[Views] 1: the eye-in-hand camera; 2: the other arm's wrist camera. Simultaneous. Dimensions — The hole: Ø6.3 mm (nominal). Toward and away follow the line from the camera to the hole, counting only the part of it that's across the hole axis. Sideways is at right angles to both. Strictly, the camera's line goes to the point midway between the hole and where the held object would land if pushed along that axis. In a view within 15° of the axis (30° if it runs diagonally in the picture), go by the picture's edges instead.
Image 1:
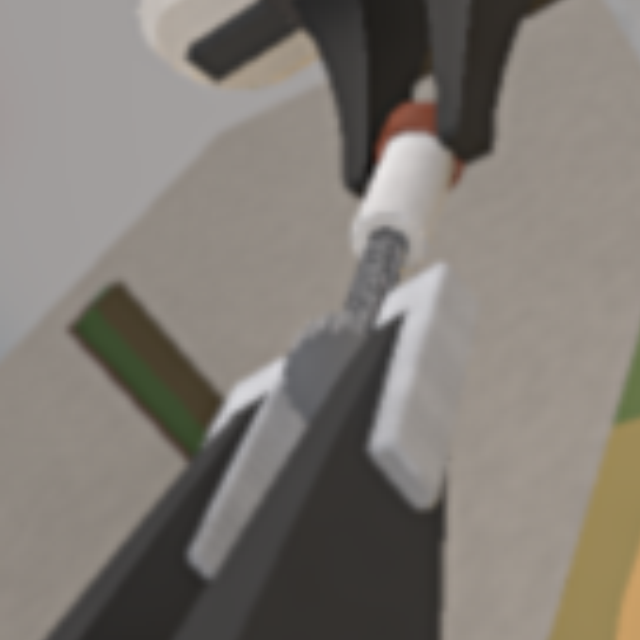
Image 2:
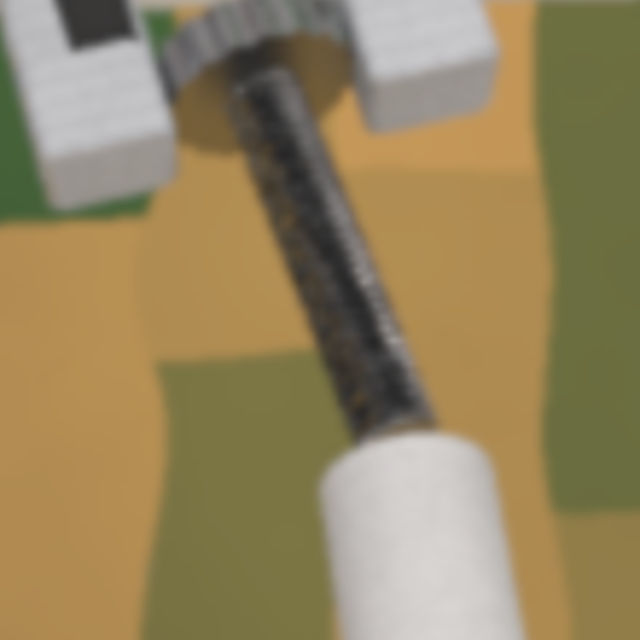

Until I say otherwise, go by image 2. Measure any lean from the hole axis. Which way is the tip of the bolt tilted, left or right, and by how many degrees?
Right, 11 degrees

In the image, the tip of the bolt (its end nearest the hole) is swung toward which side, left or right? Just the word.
right

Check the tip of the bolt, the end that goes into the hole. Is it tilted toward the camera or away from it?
Away from it

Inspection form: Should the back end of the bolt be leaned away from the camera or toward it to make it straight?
The back end should be leaned 8° away from the camera.
